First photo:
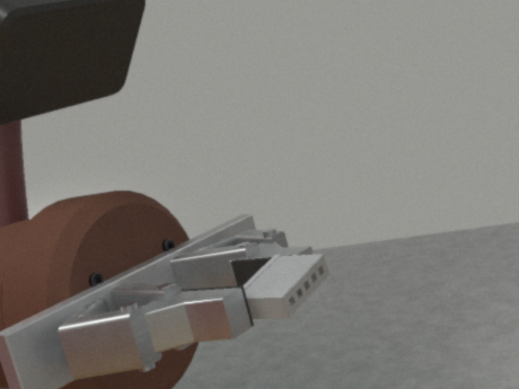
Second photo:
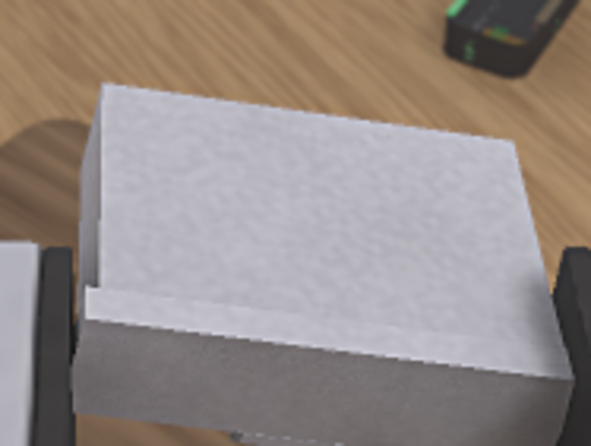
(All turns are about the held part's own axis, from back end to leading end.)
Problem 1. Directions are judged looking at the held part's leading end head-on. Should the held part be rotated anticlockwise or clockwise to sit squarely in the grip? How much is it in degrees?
Clockwise, 11°
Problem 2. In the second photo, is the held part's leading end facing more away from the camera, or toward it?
Away
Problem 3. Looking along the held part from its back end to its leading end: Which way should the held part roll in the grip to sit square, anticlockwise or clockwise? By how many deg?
Anticlockwise, 11°
